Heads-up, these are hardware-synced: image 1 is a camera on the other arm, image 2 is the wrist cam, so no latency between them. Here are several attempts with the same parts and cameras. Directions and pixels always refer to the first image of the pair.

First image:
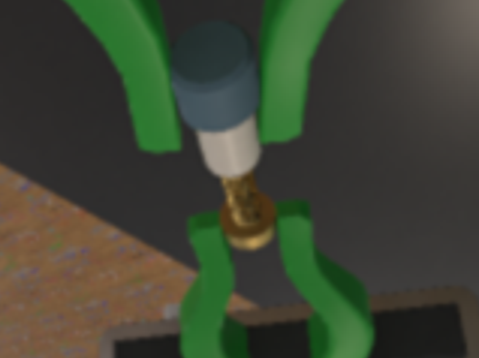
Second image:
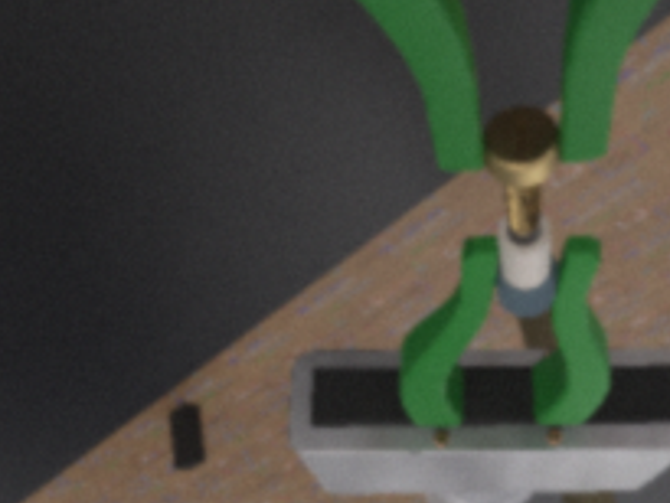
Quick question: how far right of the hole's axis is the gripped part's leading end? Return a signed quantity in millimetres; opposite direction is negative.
0.0

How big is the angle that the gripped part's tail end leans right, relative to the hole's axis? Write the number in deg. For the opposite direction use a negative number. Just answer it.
0

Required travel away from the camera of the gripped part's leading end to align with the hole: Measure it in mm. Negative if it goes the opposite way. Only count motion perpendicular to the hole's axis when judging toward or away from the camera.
0.0
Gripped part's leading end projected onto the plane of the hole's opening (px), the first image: (232,153)

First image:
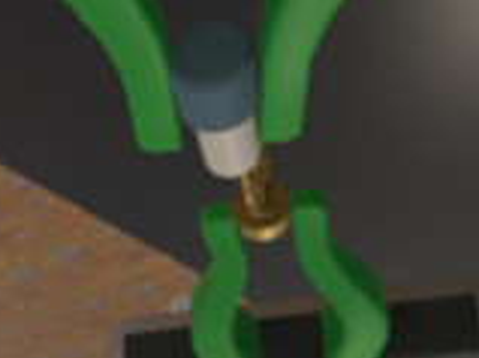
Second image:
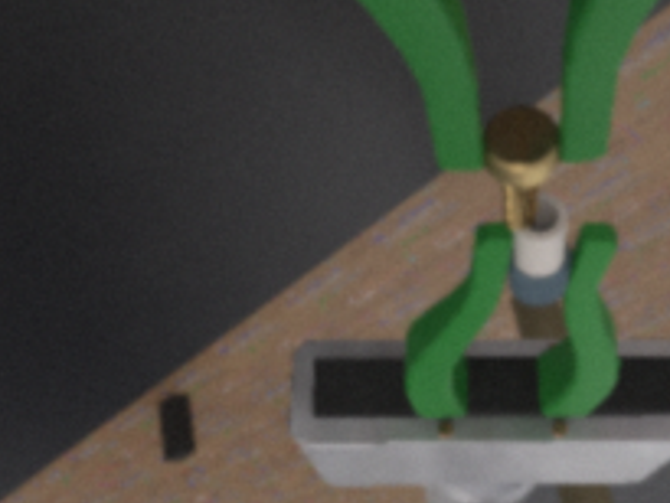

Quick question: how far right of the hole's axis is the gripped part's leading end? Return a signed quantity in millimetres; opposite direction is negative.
3.5

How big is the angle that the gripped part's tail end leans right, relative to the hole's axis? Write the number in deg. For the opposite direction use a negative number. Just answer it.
-1
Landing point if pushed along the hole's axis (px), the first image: (252,149)

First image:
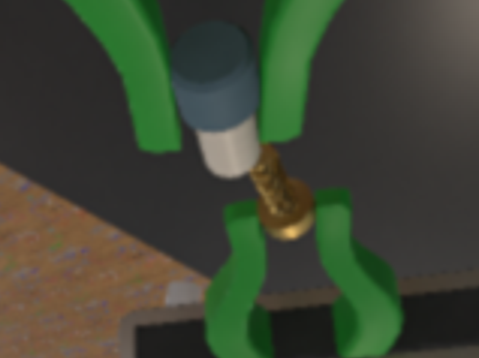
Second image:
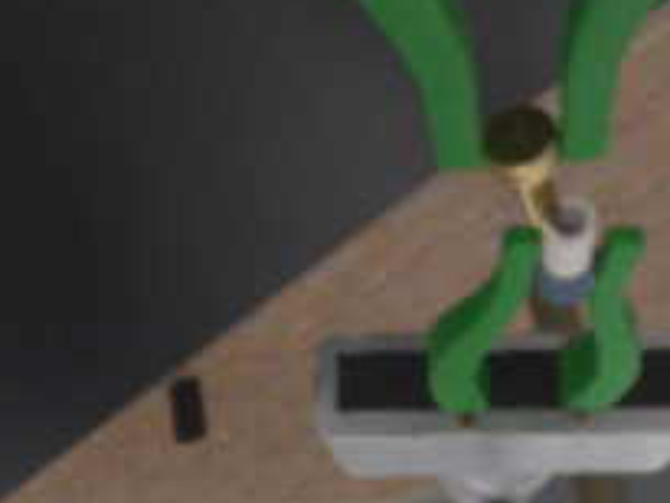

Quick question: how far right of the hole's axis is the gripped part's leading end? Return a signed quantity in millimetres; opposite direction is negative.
4.4

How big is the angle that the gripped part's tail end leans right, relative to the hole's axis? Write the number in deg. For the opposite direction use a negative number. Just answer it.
10

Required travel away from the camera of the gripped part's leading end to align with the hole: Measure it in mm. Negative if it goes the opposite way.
0.0
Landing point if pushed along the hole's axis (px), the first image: (257,146)

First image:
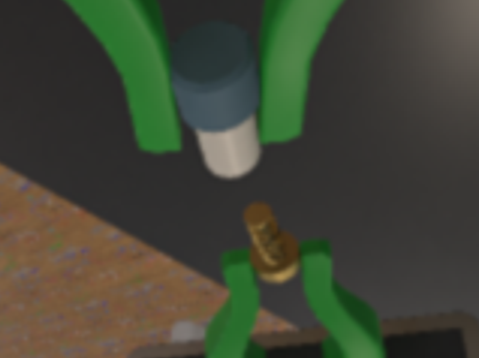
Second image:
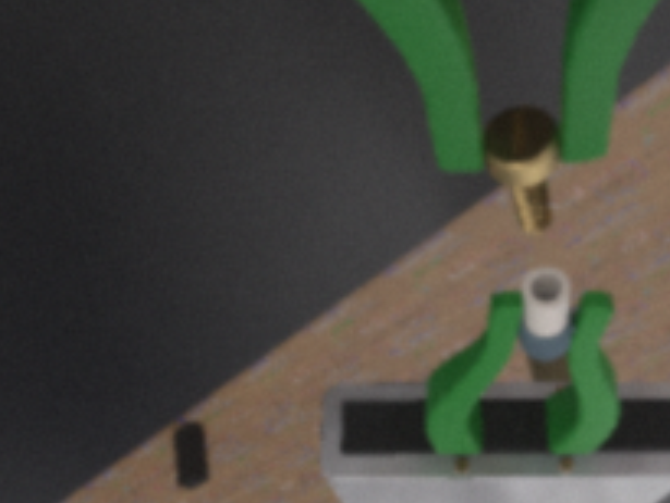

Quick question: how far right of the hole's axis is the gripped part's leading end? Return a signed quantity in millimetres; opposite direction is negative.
2.1

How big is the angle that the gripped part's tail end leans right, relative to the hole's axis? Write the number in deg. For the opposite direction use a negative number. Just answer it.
6

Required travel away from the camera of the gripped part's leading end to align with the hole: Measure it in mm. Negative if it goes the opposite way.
-0.6
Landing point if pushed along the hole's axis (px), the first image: (243,147)
